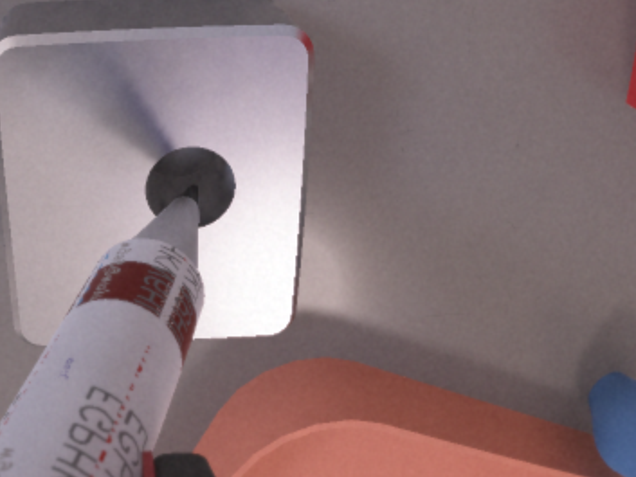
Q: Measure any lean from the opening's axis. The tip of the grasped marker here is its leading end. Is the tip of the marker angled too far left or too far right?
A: Too far right

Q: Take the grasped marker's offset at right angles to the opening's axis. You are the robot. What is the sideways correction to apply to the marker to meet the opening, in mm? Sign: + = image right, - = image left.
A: -0.7 mm

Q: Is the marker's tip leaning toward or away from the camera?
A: It's leaning away from the camera.

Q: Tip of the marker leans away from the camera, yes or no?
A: Yes
